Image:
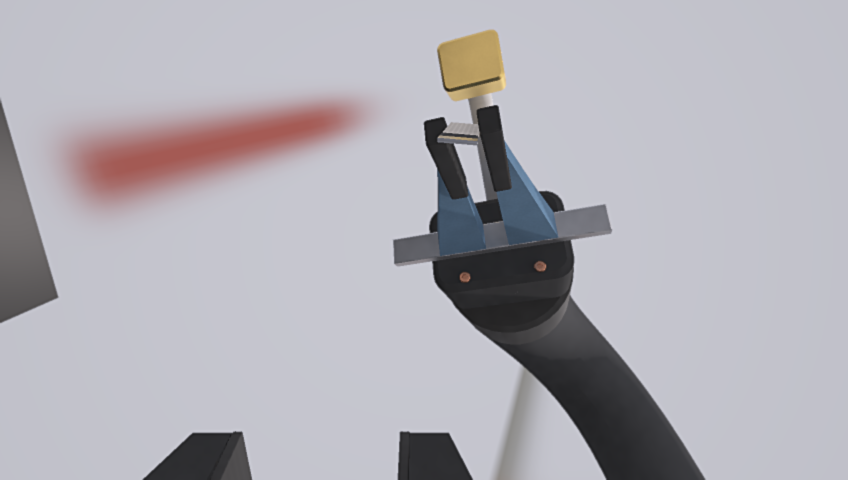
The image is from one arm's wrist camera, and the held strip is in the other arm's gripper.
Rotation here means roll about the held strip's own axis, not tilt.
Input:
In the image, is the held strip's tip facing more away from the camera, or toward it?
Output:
toward
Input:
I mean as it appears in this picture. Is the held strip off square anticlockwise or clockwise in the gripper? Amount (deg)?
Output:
clockwise, 17 degrees
